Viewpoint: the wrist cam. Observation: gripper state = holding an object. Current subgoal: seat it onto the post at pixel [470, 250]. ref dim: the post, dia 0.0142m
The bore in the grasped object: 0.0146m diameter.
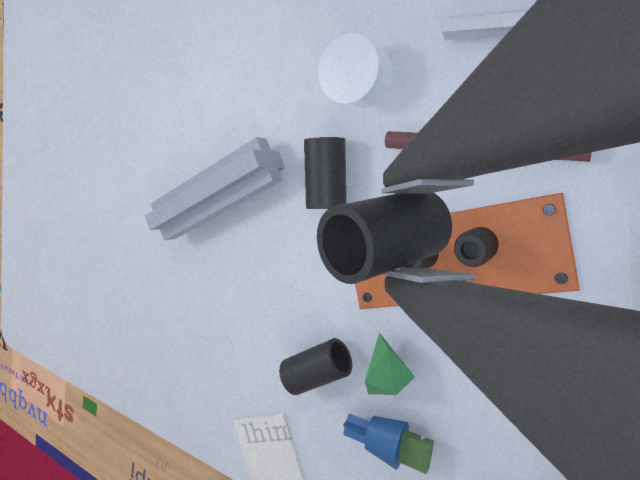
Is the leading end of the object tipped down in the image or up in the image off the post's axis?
up
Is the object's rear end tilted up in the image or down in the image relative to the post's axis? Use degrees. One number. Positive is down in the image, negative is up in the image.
6.4
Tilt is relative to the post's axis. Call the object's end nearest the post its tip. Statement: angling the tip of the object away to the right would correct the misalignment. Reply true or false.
false
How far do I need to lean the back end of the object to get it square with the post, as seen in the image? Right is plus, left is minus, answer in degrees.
18.6°
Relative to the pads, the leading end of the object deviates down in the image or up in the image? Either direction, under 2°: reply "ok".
up
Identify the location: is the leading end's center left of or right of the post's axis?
left
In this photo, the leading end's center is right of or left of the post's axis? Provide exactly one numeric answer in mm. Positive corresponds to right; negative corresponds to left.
-2
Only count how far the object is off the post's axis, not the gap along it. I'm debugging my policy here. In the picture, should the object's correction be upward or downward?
Downward
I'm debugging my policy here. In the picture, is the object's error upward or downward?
Upward
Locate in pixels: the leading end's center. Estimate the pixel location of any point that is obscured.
(423, 222)
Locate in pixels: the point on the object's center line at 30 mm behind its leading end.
(346, 244)
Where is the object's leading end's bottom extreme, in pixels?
(424, 255)
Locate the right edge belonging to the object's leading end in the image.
(452, 226)
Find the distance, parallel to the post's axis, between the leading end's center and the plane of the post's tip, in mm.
Hard to tell from nearly end-on: roughly 44 to 63 mm. A side view would settle it.
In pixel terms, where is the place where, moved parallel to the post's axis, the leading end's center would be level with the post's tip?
(465, 212)
